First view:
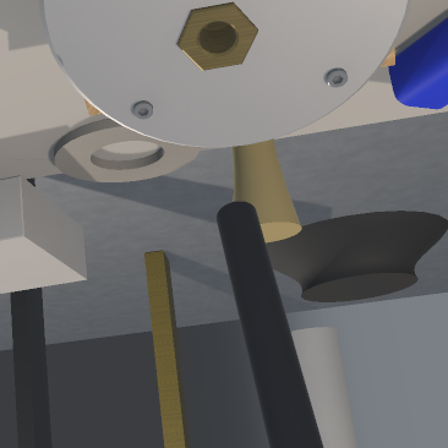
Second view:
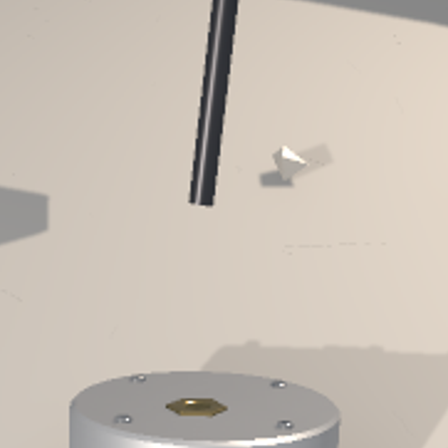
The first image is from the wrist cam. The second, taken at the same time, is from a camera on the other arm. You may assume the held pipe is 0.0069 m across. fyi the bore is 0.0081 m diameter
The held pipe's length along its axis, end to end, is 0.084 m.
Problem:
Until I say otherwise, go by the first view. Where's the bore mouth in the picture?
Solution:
[217, 39]
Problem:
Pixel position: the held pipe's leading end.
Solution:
[236, 216]
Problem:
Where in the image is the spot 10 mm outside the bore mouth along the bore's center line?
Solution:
[221, 64]
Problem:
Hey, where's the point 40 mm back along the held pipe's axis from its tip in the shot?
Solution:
[288, 415]
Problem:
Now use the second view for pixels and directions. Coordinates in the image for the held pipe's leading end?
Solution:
[201, 204]
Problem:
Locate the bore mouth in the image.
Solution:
[197, 405]
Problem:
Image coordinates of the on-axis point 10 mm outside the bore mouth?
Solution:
[198, 371]
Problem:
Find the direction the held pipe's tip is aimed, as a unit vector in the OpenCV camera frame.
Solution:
[-0.14, 0.95, 0.26]
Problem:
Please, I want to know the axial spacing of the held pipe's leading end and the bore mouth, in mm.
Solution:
57.7 mm
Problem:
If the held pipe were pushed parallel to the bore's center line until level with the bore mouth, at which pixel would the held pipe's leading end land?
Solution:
[195, 403]
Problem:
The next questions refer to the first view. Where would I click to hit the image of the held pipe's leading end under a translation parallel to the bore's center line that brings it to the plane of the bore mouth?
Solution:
[213, 34]
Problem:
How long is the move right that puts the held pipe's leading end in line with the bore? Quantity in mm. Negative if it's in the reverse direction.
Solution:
0.7
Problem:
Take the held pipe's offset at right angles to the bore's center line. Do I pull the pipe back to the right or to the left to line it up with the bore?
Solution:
right
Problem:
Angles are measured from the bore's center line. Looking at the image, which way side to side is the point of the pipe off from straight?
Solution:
Left
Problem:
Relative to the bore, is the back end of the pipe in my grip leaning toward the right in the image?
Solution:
Yes
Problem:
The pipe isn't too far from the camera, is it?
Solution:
No, it isn't.
